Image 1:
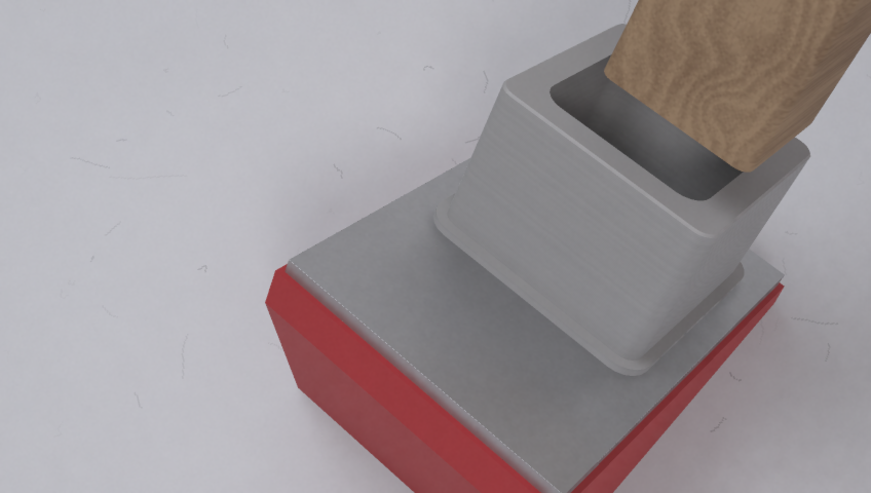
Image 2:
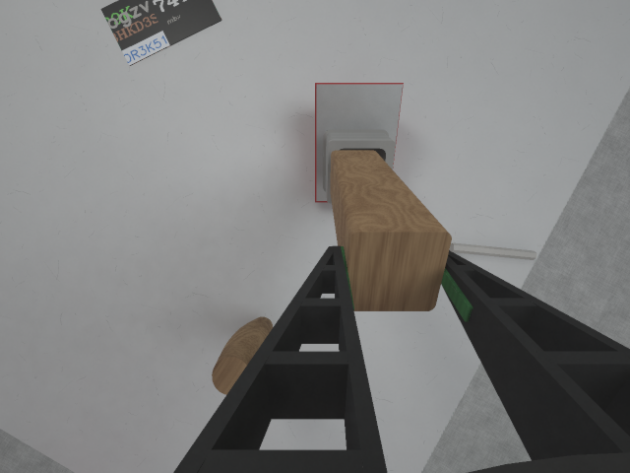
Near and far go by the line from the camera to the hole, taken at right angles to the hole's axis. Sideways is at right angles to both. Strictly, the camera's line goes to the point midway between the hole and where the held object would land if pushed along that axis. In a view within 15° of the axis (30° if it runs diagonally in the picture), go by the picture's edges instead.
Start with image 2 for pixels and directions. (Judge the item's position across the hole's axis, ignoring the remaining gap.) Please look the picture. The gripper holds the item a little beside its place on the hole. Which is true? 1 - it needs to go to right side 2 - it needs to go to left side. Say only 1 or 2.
1
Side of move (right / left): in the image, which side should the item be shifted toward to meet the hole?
Right
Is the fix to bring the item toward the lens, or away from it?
Away from the lens, 5.0 mm.
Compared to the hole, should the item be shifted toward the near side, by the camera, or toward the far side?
Toward the far side, 5.0 mm.
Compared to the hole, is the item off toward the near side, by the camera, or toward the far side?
Toward the near side, 5.0 mm.
